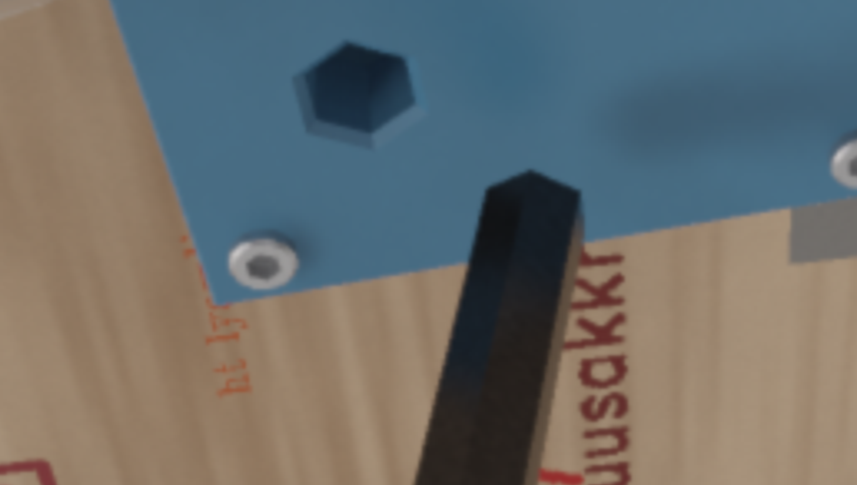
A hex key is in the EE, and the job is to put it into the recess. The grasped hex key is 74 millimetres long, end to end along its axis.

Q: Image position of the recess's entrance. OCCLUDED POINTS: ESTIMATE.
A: x=361, y=96

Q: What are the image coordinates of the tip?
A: x=537, y=204

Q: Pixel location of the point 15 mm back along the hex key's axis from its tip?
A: x=507, y=342

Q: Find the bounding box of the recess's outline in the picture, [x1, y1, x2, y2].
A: [305, 51, 415, 139]

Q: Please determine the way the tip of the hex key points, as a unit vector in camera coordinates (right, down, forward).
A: [0.08, -0.70, 0.71]

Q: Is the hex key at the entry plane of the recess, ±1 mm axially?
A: no

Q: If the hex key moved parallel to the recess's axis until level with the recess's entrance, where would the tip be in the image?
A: x=526, y=137

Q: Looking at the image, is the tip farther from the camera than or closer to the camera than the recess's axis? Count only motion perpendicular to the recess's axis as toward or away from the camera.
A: farther

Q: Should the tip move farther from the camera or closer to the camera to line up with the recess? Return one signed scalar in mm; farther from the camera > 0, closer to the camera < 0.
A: -6

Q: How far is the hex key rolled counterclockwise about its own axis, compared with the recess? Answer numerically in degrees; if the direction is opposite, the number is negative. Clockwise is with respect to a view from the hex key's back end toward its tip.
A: -2

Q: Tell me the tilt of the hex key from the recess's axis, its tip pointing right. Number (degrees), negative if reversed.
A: 15

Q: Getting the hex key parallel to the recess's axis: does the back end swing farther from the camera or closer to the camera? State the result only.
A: closer

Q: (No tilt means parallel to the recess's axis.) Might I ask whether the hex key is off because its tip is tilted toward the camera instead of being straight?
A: Yes

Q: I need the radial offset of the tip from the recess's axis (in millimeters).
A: 15
